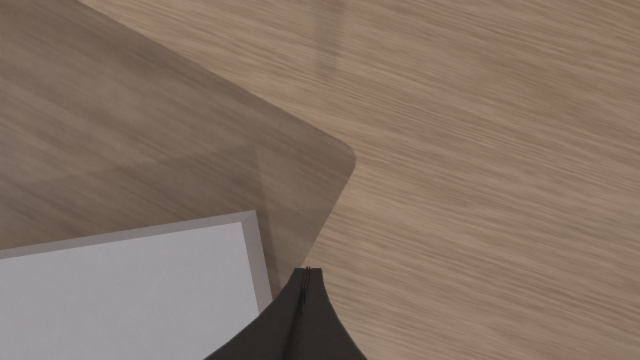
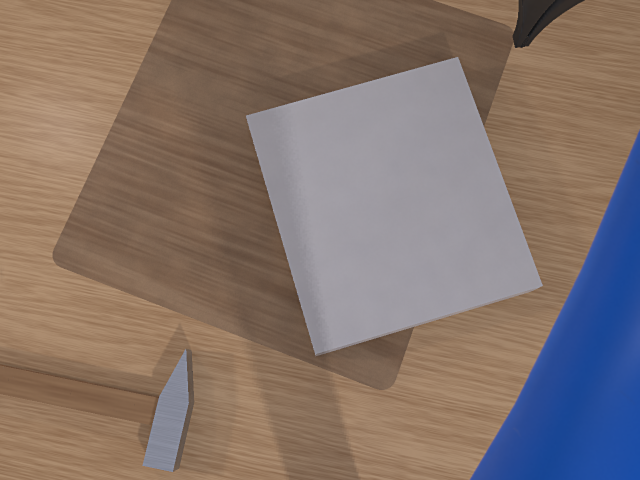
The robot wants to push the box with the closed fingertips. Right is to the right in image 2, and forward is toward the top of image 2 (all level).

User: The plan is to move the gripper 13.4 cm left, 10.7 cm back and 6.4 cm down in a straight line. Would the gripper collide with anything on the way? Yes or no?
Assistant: Yes
